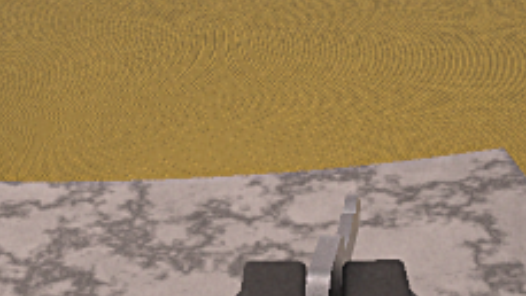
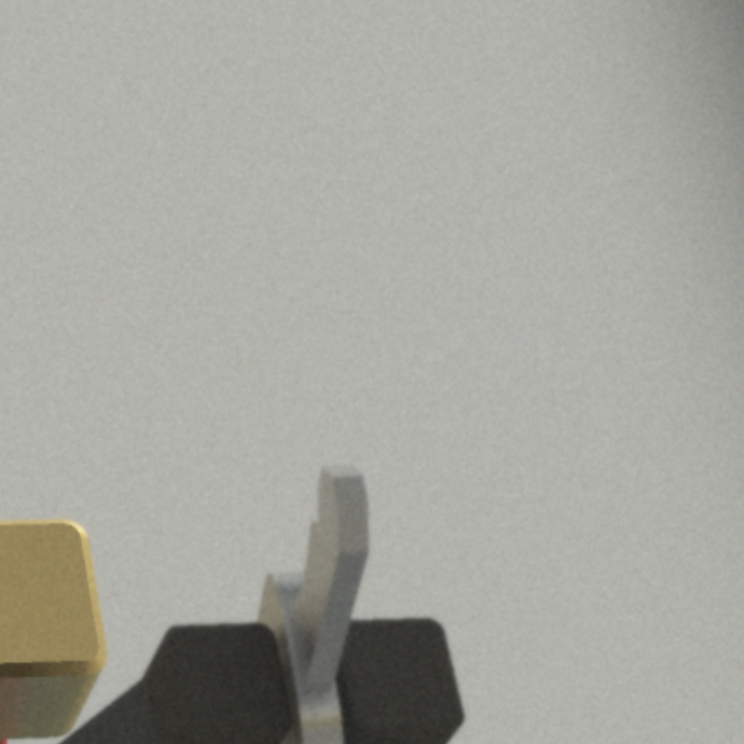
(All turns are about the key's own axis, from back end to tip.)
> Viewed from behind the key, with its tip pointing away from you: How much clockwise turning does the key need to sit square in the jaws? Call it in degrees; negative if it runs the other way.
1
